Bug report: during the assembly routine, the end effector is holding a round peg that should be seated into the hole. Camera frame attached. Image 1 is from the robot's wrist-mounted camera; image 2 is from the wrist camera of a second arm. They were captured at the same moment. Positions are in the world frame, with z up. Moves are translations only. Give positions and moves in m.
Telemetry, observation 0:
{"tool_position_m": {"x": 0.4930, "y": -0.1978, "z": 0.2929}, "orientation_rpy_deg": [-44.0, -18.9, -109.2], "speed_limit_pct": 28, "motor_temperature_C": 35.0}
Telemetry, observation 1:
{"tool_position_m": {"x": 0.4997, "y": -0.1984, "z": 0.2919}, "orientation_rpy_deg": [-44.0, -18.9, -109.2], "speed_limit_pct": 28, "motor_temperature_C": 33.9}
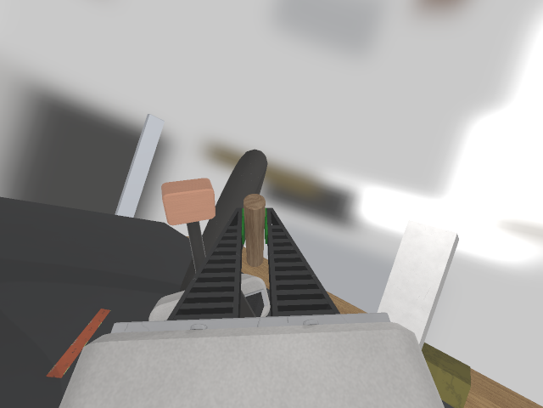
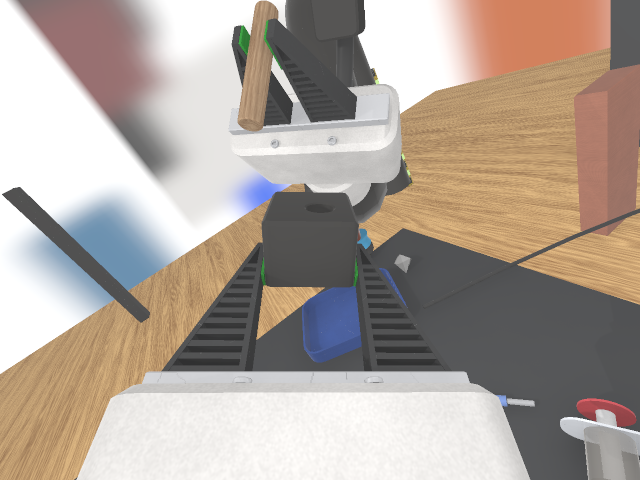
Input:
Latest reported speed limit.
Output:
28%

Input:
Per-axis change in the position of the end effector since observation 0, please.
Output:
{"x": 0.0067, "y": -0.0006, "z": -0.0010}
